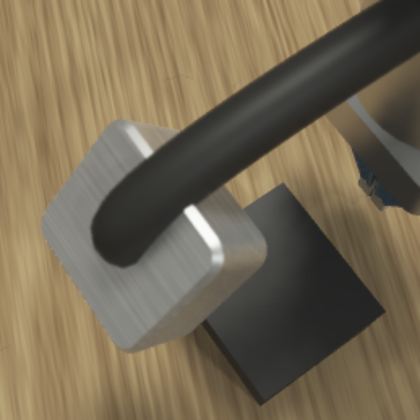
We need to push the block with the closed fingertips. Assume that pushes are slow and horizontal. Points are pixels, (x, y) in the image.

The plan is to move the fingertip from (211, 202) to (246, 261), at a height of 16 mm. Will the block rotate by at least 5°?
No
